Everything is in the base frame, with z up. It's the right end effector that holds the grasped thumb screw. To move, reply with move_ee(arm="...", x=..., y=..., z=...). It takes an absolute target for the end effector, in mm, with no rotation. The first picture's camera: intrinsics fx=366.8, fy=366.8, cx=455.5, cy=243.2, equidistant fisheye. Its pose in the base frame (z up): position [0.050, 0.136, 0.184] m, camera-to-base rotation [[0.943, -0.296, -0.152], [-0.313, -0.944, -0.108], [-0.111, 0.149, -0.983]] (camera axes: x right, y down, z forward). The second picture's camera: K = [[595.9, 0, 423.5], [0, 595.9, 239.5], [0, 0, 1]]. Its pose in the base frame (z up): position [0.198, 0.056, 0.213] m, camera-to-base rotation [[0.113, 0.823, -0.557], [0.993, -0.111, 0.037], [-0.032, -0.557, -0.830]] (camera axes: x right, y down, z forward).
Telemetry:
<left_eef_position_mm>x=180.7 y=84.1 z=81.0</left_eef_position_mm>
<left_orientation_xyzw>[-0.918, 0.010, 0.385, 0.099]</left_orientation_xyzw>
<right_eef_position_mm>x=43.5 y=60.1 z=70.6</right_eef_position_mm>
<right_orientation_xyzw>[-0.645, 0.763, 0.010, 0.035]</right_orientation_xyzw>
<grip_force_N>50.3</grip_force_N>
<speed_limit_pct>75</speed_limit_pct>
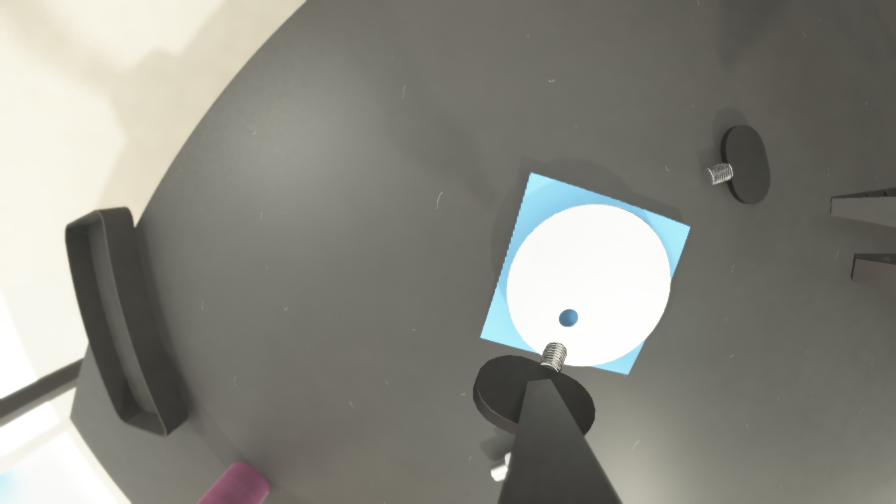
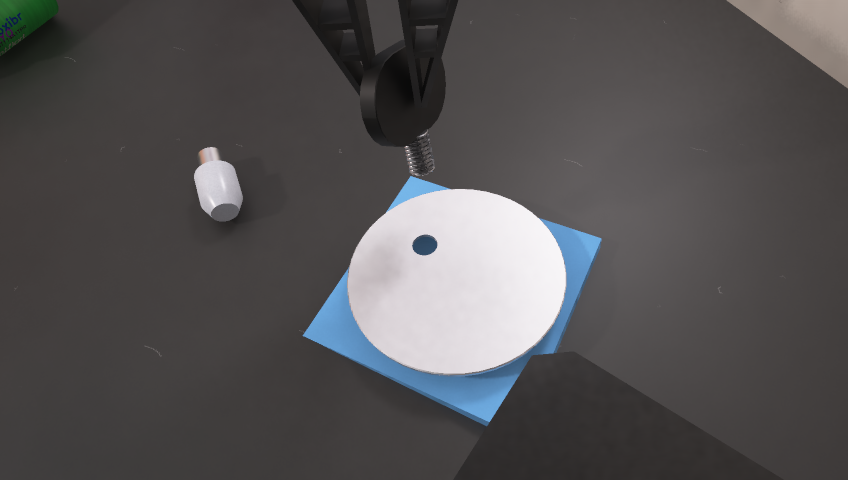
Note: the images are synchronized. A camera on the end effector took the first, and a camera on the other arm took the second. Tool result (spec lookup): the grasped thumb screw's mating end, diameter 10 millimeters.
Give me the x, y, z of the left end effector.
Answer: x=180.7 y=84.1 z=81.0
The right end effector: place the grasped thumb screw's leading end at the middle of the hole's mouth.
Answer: move_ee(arm="right", x=54.6, y=58.7, z=37.6)
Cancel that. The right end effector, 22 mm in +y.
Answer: move_ee(arm="right", x=43.5, y=82.1, z=70.6)
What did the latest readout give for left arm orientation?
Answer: [-0.918, 0.010, 0.385, 0.099]
